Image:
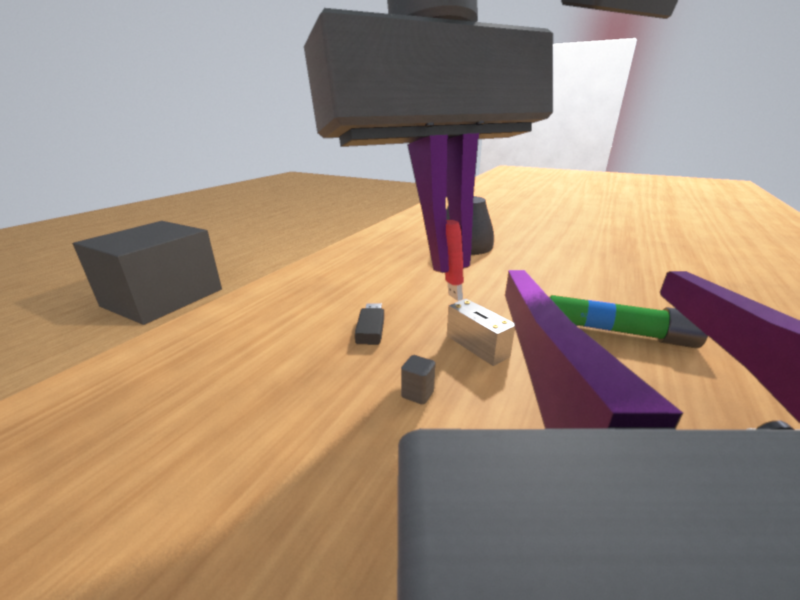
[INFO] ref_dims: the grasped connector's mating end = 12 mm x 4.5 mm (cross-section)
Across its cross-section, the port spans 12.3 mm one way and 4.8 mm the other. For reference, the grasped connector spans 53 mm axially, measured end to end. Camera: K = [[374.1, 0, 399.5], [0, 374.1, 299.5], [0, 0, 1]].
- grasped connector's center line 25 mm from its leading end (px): [453, 263]
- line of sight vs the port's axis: 61°
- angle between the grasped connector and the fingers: 12°
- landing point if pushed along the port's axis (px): [455, 301]
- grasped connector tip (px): [455, 297]
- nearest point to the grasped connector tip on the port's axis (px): [481, 310]
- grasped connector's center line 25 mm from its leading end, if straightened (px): [458, 263]

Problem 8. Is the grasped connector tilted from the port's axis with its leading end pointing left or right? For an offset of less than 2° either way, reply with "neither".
right

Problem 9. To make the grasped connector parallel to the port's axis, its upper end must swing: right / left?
right
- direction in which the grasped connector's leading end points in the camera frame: [0.13, 0.88, 0.46]

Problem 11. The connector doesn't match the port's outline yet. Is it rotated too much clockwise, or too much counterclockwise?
It's rotated too much clockwise.

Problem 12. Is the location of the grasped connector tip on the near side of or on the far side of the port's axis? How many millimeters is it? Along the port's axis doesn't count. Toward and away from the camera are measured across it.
far side, 16 mm

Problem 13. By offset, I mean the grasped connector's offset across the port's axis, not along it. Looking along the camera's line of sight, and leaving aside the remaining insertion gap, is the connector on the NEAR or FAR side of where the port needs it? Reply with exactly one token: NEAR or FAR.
FAR
